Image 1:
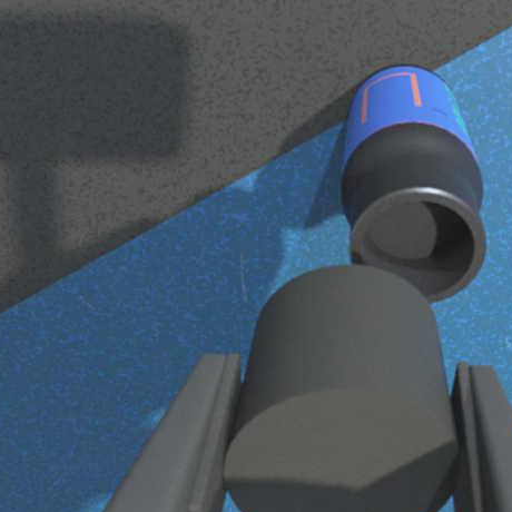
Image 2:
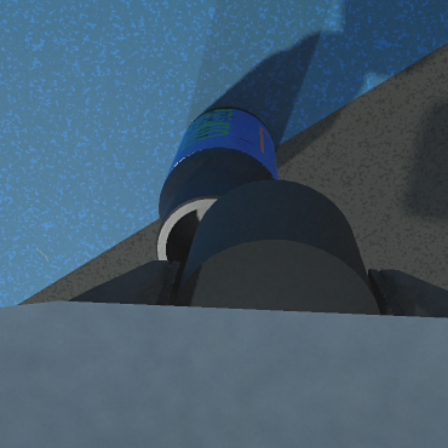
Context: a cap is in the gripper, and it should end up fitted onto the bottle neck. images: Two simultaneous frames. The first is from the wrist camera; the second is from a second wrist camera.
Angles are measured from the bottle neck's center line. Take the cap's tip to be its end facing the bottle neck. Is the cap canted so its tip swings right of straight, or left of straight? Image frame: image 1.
Left

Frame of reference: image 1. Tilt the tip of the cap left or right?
Right

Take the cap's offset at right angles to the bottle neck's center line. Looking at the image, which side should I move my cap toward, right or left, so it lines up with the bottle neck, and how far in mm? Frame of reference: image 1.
Right, 14 mm

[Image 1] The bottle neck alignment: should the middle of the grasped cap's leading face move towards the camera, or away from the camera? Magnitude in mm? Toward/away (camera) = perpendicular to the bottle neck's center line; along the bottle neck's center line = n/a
8 mm towards

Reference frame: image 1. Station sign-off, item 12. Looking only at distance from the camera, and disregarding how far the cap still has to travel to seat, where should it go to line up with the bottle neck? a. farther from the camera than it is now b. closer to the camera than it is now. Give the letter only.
b

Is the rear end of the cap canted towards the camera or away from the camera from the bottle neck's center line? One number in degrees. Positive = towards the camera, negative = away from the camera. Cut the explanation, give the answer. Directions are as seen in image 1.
-1

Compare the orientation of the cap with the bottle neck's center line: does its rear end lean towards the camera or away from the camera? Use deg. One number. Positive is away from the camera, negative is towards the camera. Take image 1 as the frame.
1
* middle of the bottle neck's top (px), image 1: (418, 250)
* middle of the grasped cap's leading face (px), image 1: (347, 338)
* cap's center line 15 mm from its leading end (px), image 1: (345, 402)
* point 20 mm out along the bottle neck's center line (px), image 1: (424, 312)
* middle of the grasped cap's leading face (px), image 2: (273, 256)
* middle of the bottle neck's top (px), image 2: (213, 251)
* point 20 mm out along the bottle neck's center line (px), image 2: (207, 296)
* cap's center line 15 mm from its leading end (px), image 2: (274, 293)
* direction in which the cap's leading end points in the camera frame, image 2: [0.09, -0.27, 0.96]
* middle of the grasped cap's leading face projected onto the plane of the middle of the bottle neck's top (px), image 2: (270, 220)
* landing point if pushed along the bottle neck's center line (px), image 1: (351, 282)

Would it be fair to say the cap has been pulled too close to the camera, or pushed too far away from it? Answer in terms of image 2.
pulled

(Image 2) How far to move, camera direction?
9 mm away from the camera.

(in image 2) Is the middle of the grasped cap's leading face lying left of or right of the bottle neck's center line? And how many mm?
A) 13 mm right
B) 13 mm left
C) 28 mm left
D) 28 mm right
A
